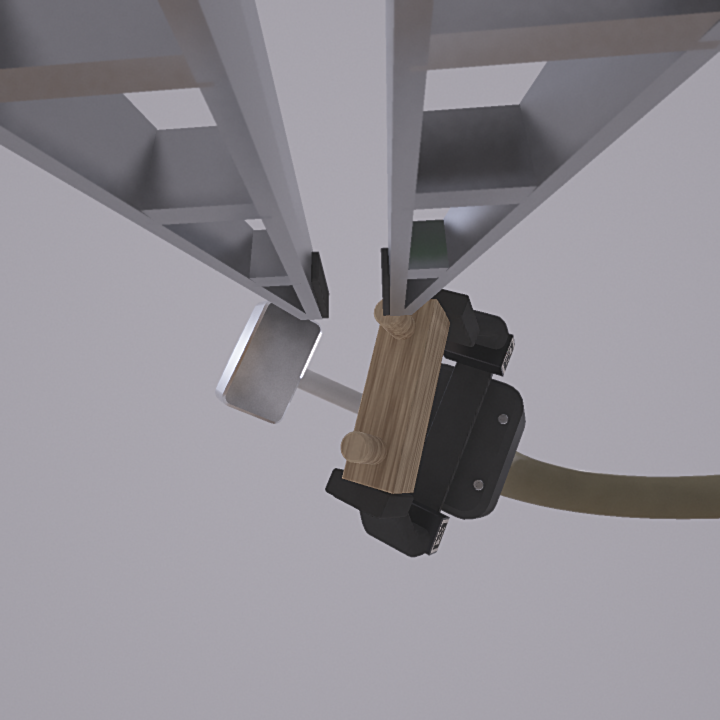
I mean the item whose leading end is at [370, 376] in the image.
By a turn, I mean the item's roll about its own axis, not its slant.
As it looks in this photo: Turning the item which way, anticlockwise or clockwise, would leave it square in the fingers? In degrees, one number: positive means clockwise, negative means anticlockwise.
+9
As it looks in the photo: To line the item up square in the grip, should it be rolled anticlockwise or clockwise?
clockwise
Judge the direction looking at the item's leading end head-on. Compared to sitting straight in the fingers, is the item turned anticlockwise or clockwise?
anticlockwise
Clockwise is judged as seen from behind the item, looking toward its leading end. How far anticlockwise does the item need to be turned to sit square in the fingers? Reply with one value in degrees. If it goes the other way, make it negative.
+9
